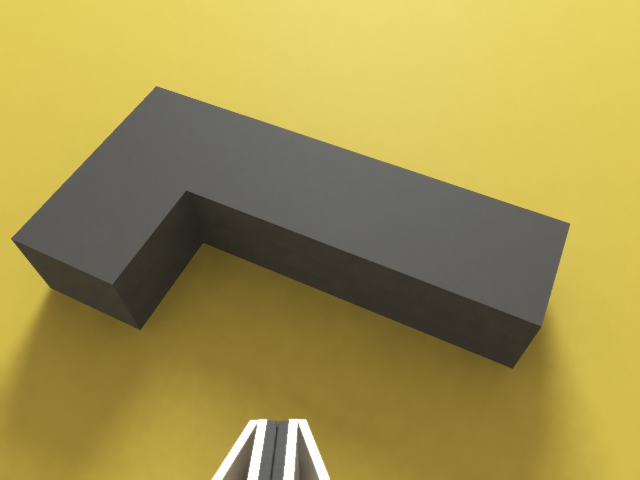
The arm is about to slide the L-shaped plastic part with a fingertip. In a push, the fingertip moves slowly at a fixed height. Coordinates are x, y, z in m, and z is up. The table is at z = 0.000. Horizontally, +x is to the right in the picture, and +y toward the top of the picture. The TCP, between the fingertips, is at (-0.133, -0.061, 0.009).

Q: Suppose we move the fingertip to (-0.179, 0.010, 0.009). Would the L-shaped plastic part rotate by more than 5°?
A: Yes

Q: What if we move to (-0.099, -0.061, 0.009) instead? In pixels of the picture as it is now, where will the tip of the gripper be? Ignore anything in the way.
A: (440, 453)
